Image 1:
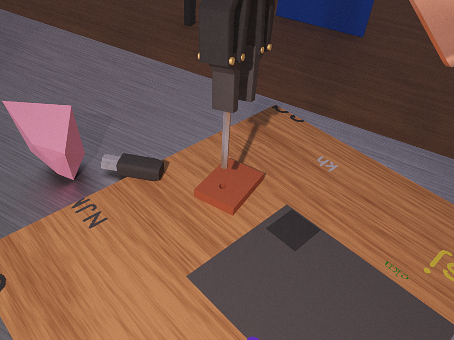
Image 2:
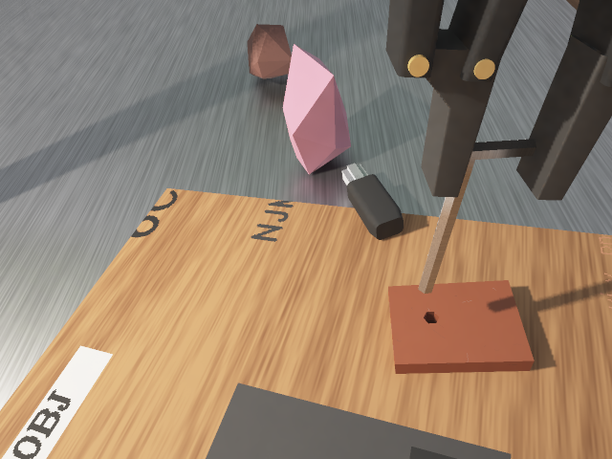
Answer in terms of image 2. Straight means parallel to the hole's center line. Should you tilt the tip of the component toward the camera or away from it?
away
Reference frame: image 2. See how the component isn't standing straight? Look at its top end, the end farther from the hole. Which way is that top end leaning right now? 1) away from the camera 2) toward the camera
1
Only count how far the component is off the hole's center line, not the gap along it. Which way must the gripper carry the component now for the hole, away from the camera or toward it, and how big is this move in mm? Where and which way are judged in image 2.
Away from the camera, 3 mm.
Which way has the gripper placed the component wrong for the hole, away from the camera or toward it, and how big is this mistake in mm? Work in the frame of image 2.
Toward the camera, 3 mm.
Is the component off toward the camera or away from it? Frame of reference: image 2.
toward
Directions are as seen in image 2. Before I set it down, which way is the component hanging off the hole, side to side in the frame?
Left
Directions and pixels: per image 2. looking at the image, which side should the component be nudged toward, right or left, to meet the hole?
right
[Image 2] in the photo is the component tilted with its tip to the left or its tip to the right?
left
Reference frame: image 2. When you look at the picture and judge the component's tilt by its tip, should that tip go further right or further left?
The tip should go further right.
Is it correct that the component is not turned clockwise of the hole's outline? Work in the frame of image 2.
Yes
